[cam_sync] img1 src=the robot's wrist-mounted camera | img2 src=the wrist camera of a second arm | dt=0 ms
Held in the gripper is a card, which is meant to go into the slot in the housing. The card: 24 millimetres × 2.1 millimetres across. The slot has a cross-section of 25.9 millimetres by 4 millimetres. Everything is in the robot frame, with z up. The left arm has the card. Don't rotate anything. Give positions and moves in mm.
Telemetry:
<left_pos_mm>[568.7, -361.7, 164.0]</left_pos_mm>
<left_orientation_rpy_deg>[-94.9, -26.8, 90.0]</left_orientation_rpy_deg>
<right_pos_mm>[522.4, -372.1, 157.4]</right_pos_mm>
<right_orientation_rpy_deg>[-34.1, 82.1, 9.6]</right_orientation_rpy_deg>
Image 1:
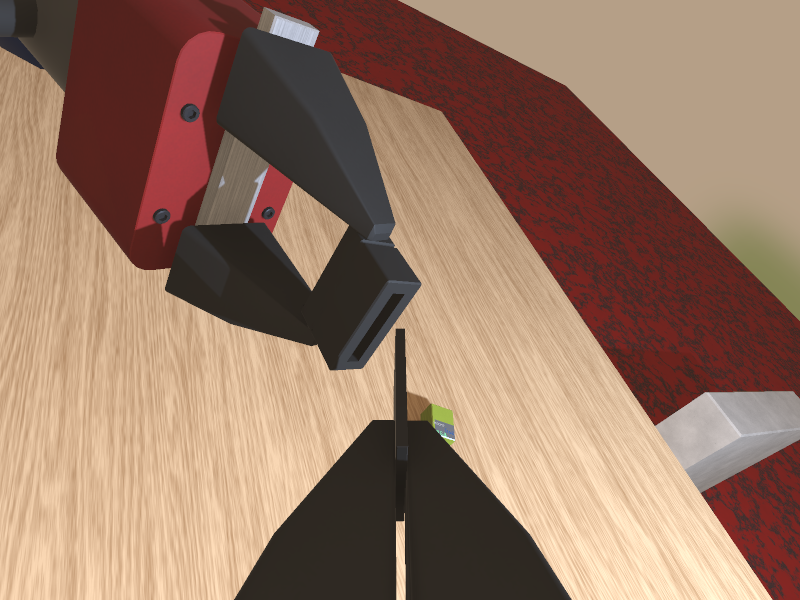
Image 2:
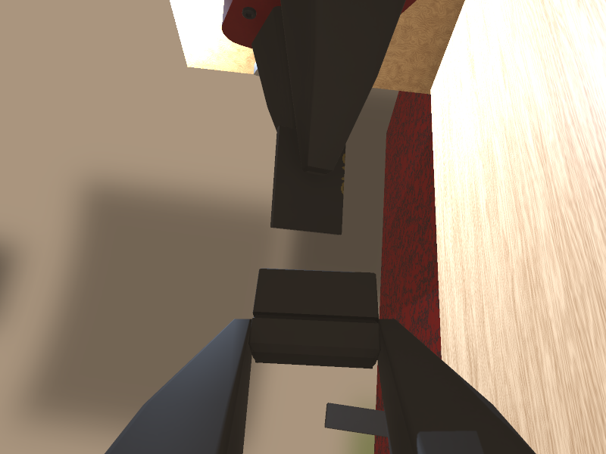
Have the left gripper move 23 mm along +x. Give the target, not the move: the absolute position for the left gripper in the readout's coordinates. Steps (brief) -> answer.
Now at [568.7, -361.7, 164.0]
Move by [23.0, 0.0, 0.0]
x: 568.7 + 23.0 = 591.7
y: -361.7 + 0.0 = -361.7
z: 164.0 + 0.0 = 164.0
Answer: [591.7, -361.7, 164.0]
